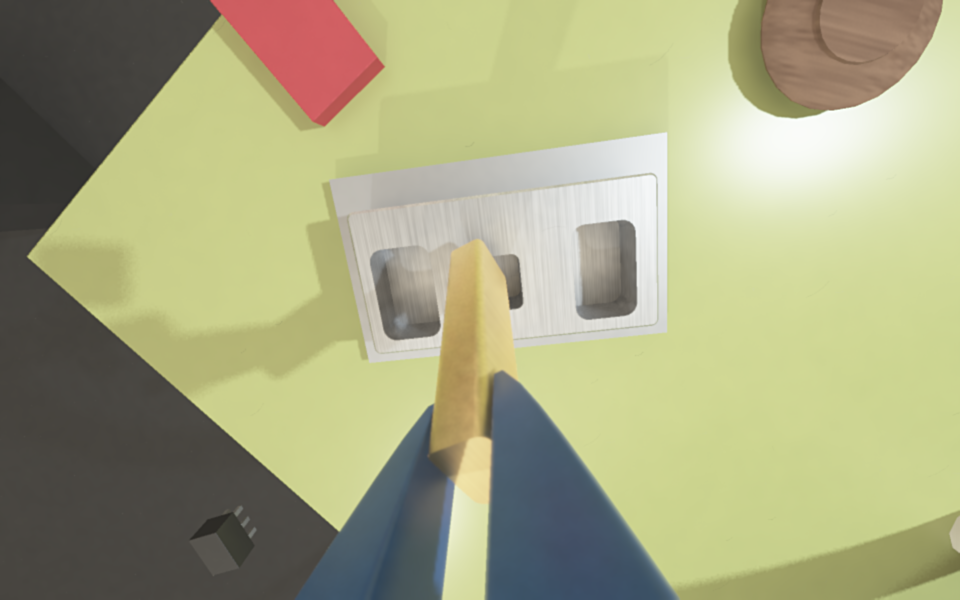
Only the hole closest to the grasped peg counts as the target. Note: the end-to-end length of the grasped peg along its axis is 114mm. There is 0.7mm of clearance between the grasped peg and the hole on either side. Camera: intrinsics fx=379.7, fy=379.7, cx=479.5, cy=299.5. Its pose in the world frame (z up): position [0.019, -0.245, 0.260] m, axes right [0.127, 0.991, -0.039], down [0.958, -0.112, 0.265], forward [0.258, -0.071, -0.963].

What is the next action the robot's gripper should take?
Swing the grasped peg's tail end 3° left and 19° up in the image, pivoting on its leading end. Roll it 22° clockwise, as seen from its tail end. Move the grasped peg 13 mm right and 11 mm down in the image. Then push it straight in.
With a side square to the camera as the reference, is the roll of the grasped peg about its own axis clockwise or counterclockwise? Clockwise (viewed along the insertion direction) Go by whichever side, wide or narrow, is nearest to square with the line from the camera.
counterclockwise
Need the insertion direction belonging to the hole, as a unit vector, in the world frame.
[0.00, 0.00, -1.00]
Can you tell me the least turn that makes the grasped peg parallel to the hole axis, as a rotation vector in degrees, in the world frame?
[0, -20, 0]
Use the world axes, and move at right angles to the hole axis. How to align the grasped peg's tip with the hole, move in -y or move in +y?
+y
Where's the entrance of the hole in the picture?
x=503, y=283
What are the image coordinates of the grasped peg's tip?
x=478, y=267
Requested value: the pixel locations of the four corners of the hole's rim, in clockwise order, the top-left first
x=482, y=257, x=518, y=253, x=524, y=308, x=489, y=312
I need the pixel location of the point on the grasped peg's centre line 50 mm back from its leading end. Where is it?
x=479, y=328
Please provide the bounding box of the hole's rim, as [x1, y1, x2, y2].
[482, 253, 524, 312]
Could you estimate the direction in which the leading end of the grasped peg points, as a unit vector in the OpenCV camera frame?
[-0.01, -0.57, 0.82]
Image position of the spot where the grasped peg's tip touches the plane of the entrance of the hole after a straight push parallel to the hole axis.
x=479, y=263
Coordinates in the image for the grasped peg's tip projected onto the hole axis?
x=504, y=288
